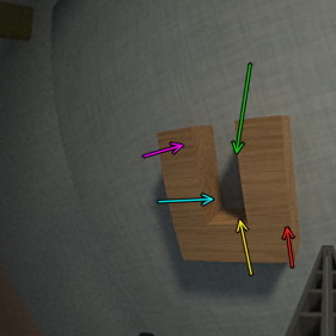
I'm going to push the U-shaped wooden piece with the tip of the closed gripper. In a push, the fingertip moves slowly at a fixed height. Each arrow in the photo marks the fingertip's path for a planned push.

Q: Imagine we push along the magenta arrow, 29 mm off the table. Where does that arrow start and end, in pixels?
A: From (143, 156) to (181, 145)

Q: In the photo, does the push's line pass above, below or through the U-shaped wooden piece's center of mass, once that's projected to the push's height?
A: Above it

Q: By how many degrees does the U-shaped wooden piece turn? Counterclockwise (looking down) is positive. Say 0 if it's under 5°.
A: -12
